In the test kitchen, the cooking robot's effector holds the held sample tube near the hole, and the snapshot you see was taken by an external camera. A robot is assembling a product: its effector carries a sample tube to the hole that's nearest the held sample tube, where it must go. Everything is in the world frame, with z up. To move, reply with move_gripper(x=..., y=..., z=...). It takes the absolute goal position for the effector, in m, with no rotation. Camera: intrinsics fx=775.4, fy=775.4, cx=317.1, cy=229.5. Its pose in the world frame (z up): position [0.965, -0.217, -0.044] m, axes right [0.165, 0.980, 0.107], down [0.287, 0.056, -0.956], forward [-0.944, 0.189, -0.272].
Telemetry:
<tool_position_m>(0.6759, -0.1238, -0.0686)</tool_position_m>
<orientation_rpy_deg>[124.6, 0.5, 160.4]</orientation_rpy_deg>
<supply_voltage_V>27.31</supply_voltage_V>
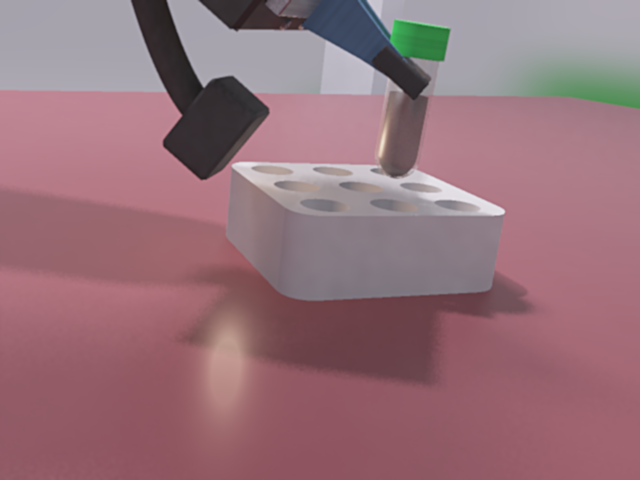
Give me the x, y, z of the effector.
(0.6759, -0.1238, -0.0686)

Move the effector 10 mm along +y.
move_gripper(x=0.6759, y=-0.1138, z=-0.0686)
